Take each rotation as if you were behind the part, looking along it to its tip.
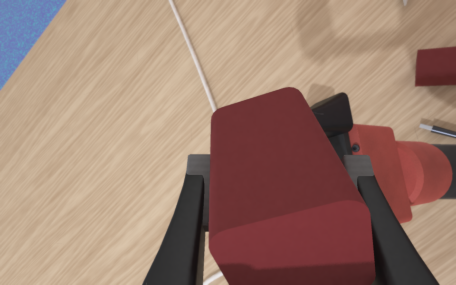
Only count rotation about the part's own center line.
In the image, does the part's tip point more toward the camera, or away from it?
Away

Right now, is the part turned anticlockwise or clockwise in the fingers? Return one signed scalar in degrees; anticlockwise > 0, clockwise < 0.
17

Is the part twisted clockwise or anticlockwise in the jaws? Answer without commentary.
Anticlockwise
